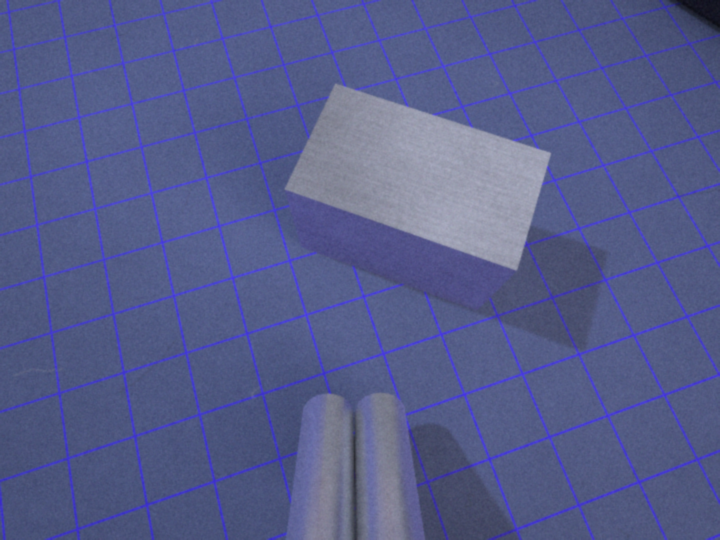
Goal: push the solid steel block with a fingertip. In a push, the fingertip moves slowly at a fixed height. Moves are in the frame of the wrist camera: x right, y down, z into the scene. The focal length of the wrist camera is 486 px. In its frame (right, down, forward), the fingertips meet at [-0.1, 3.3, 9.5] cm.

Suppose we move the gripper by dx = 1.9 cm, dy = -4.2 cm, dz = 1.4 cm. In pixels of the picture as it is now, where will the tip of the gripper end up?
[437, 228]

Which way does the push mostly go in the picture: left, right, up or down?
up

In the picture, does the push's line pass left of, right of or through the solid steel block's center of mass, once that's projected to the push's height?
Right of it

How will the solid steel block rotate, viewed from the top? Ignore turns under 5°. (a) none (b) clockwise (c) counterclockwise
c
